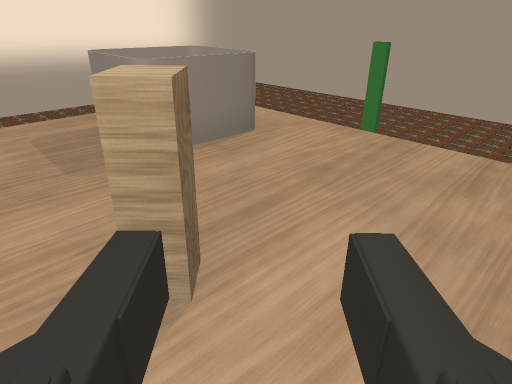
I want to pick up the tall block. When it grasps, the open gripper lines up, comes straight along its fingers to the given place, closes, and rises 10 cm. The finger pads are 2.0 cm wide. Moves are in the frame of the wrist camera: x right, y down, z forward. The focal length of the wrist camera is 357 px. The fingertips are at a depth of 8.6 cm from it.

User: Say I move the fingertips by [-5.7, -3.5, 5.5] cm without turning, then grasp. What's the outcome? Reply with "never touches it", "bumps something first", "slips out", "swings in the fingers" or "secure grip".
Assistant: bumps something first

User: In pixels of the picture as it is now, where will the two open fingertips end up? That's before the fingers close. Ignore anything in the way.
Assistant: [55, 148] and [164, 149]
